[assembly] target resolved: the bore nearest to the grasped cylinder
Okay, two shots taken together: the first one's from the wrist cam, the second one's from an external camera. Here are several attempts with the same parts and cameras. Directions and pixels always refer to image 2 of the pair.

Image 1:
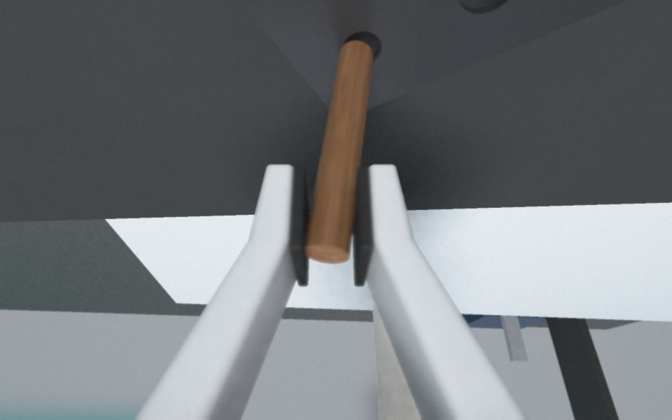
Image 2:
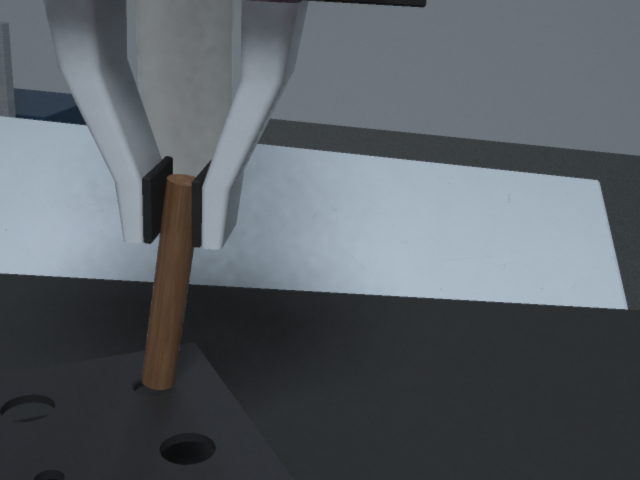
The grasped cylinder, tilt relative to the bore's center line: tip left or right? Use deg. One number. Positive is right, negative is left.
-7
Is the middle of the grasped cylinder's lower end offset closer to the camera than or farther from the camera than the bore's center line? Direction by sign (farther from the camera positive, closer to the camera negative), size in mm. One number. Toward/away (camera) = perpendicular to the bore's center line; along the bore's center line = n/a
0.8
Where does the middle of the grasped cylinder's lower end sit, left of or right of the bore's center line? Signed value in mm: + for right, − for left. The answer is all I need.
1.8
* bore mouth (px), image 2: (151, 385)
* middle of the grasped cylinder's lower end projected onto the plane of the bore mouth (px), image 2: (158, 383)

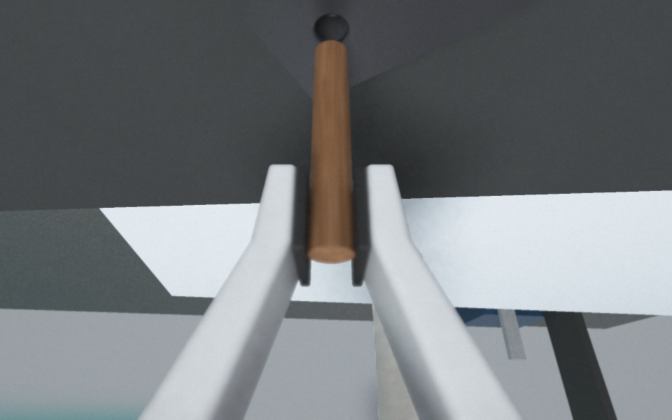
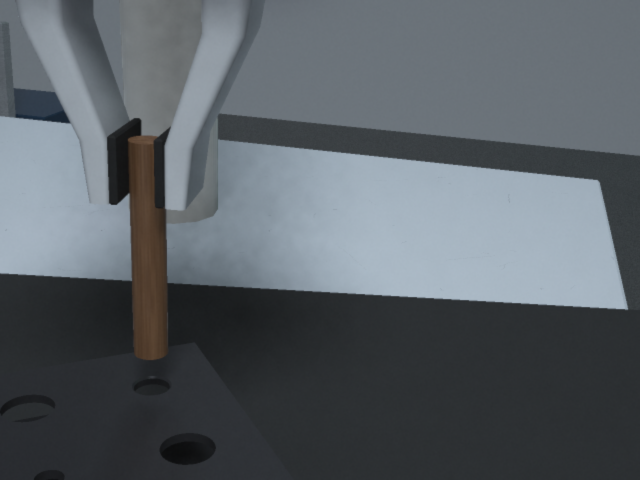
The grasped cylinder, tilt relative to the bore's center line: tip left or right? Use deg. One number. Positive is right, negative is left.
0
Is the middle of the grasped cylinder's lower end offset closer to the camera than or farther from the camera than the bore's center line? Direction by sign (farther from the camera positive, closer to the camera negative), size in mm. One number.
0.0
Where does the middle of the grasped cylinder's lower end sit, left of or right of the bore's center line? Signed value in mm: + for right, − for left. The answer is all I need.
0.0
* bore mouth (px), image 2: (151, 385)
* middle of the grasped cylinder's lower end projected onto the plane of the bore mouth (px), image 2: (151, 385)

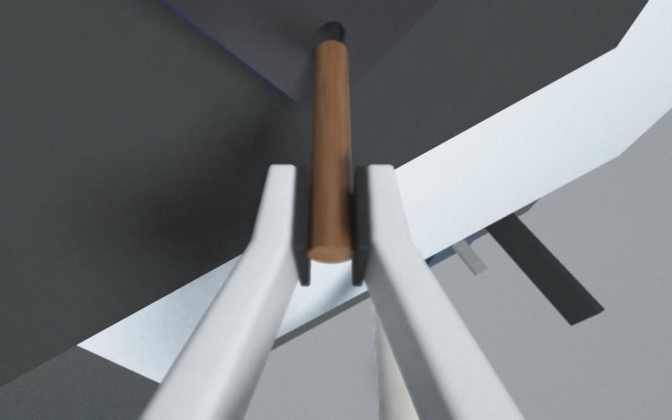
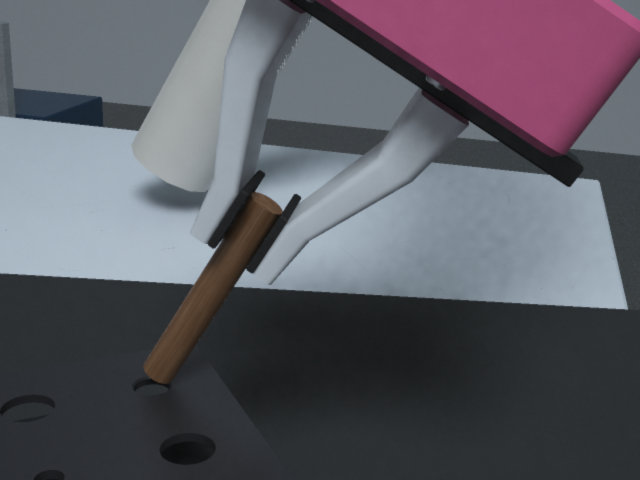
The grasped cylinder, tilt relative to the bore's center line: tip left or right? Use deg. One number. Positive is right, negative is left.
-28
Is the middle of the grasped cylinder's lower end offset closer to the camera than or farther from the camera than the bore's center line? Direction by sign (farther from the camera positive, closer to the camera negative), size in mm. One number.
1.4
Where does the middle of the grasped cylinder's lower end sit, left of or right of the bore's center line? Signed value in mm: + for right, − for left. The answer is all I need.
1.9
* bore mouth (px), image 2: (151, 385)
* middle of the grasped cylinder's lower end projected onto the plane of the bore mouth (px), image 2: (158, 382)
